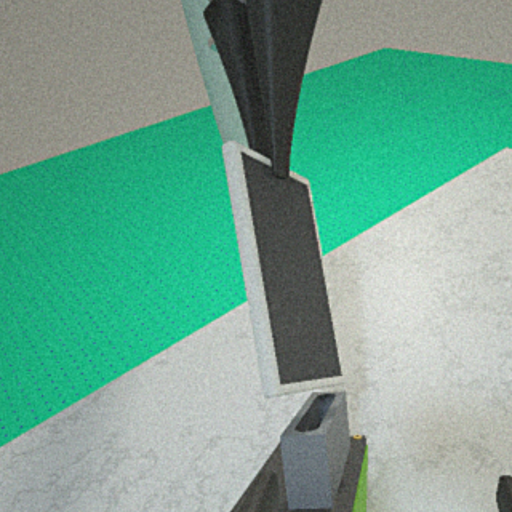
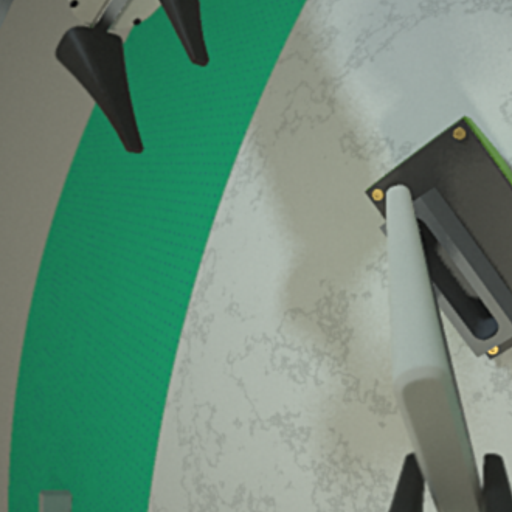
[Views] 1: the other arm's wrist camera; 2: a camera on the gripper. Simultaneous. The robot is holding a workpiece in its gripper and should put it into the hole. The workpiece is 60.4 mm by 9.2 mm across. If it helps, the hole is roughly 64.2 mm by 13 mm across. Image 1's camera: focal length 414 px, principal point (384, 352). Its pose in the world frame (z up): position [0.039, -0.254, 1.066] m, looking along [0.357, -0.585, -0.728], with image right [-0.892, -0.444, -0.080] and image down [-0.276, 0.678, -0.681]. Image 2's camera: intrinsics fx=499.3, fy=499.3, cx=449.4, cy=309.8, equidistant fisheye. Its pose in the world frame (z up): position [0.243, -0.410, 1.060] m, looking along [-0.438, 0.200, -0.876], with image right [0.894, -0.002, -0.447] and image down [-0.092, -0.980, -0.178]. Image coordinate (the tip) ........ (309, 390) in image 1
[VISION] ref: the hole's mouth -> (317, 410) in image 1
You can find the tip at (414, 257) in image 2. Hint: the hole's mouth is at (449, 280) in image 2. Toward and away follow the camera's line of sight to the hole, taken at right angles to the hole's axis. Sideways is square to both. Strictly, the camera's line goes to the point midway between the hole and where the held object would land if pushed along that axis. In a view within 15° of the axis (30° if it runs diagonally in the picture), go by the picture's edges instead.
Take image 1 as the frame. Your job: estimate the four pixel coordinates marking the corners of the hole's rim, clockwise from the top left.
(317, 394), (337, 393), (317, 430), (292, 432)

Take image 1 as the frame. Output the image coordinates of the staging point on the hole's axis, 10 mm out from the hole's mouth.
(316, 393)

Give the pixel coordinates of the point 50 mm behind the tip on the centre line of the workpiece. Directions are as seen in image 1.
(293, 297)

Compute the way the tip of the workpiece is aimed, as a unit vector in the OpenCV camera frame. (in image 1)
[0.18, 0.98, -0.06]

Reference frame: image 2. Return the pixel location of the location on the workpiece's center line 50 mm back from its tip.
(424, 315)

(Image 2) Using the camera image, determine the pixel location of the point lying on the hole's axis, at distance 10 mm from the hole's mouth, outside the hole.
(446, 287)

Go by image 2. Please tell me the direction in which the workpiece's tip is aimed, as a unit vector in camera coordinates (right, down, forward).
[-0.13, -0.45, 0.88]

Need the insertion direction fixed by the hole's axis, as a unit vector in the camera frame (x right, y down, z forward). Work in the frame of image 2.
[0.13, -0.34, 0.93]

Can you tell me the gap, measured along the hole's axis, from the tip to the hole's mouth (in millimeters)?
17.2 mm

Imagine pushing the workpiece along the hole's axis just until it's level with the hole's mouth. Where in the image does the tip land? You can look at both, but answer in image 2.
(422, 247)

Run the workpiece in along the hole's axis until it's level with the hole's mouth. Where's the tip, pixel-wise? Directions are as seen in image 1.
(312, 421)

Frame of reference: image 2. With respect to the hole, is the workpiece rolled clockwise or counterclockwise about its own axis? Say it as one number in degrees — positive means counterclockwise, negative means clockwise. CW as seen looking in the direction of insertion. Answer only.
-24.1

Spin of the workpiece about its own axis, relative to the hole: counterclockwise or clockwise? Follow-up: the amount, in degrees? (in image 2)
Clockwise, 24.1°

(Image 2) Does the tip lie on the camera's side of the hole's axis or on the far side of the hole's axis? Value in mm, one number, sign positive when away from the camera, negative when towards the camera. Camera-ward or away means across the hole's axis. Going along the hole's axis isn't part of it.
-6.3

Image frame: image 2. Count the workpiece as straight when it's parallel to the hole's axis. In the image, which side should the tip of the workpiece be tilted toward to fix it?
Right

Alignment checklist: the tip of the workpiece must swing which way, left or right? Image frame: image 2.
right

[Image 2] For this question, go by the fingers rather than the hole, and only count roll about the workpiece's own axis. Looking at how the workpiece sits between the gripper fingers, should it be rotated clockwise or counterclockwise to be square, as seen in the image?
Clockwise

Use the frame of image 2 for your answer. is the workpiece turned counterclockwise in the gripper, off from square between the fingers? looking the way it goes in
yes
